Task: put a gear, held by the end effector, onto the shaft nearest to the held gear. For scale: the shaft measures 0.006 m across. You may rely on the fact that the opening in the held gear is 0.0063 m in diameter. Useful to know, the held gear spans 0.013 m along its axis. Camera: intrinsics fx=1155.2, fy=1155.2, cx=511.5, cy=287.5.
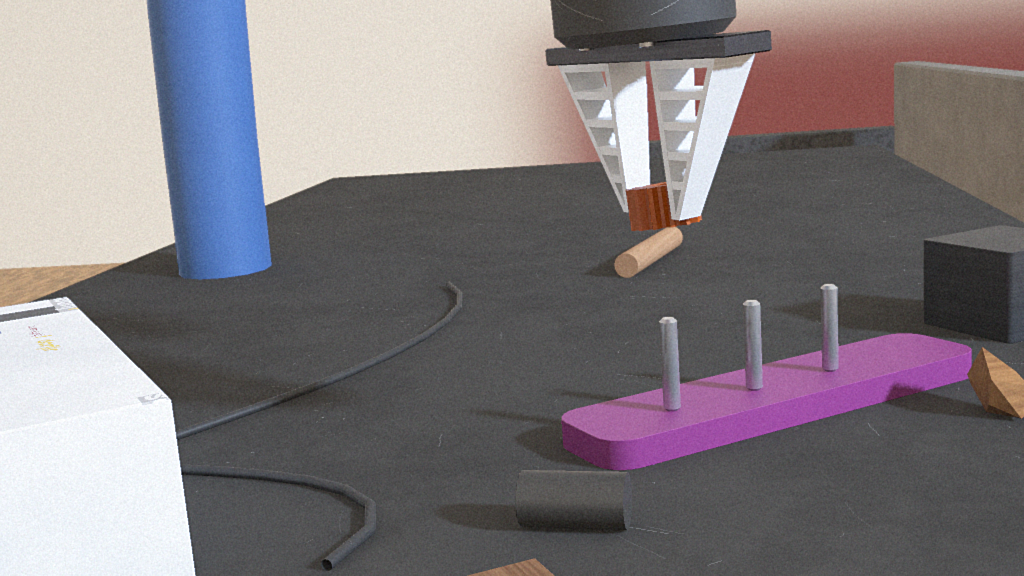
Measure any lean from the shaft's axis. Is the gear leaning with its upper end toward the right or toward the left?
Its upper end is leaning toward the left.
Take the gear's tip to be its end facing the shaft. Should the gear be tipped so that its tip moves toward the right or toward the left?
Its tip should move toward the left.
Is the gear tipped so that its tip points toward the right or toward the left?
Its tip points toward the right.
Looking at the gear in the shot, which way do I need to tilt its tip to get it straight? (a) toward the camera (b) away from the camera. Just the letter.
b
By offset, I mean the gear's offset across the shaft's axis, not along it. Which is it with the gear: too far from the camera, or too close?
Too close to the camera, 11 mm.
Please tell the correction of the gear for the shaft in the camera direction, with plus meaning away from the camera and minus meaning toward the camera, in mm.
+11 mm
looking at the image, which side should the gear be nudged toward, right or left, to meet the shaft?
left
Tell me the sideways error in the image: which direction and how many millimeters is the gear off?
Right, 1 mm
